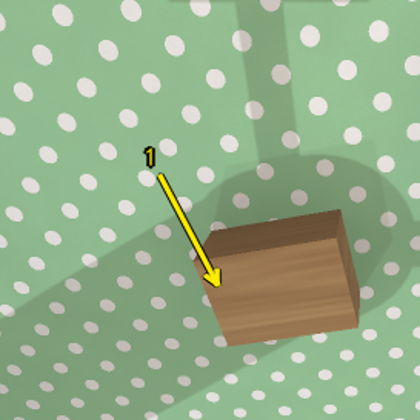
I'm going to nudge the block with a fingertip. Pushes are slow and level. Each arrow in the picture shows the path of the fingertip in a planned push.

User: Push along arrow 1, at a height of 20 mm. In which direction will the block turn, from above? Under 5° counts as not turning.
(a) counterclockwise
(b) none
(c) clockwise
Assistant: a
